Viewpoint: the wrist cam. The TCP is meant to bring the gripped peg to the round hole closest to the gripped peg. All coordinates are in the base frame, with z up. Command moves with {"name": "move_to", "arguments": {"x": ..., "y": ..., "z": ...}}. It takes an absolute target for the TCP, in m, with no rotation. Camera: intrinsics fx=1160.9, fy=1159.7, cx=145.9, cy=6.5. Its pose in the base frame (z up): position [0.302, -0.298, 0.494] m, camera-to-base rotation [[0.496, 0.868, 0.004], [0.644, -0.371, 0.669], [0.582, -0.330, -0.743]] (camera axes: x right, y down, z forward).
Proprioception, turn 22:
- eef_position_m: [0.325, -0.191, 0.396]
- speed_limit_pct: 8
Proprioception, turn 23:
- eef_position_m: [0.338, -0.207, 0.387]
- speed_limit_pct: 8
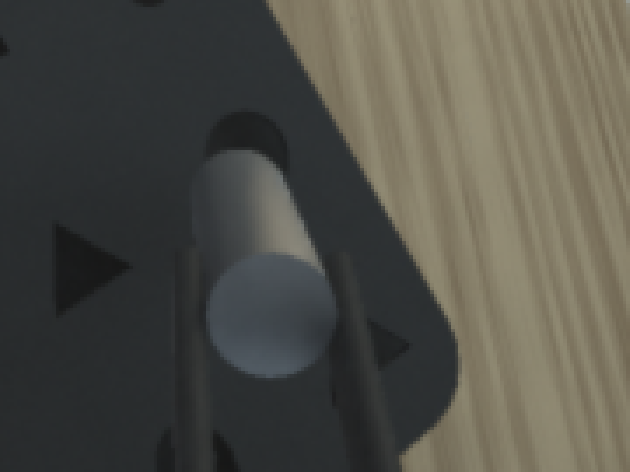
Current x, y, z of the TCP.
[0.338, -0.207, 0.387]
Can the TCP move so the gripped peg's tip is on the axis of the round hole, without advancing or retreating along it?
{"name": "move_to", "arguments": {"x": 0.337, "y": -0.196, "z": 0.391}}
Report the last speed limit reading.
8%
